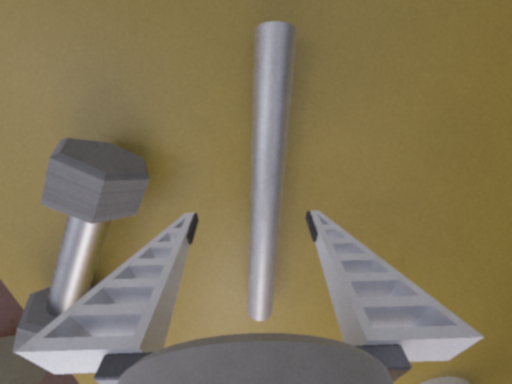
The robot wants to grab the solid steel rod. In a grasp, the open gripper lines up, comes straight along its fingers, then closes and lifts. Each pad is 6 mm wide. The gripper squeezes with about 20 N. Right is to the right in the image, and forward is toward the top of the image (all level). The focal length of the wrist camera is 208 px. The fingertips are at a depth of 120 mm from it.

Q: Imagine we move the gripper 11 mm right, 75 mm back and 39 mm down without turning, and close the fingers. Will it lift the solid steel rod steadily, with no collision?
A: No

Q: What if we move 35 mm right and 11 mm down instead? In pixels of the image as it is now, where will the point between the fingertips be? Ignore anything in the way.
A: (307, 207)

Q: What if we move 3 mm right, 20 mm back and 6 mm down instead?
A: (256, 238)

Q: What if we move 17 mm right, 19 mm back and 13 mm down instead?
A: (277, 232)
